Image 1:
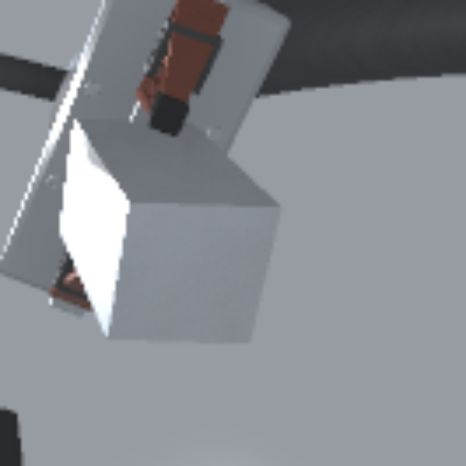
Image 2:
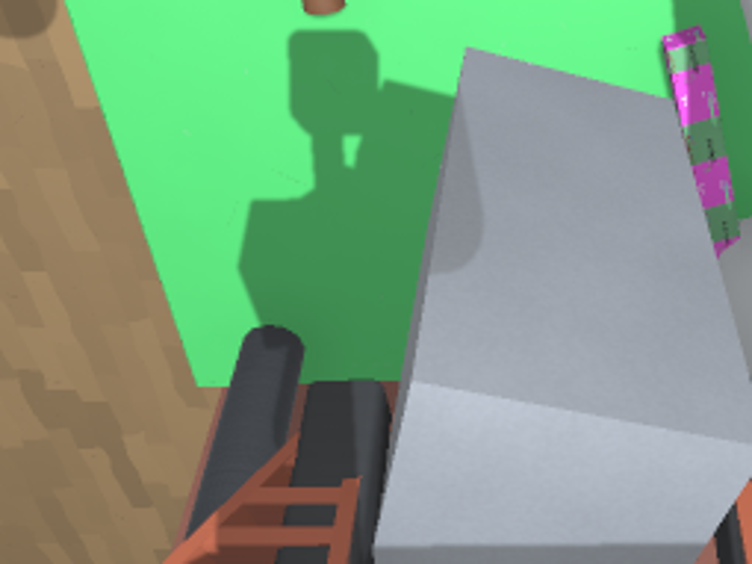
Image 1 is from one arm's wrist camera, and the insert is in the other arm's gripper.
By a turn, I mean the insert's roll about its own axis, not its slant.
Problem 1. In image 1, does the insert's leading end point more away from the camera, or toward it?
toward
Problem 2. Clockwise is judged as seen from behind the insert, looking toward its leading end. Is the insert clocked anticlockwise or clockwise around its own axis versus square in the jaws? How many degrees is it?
16° clockwise
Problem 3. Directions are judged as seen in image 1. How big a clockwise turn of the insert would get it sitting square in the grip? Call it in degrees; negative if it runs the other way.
+16
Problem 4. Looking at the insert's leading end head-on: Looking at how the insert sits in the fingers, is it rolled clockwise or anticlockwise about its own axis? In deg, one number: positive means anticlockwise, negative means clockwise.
+16
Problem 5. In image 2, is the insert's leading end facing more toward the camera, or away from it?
away
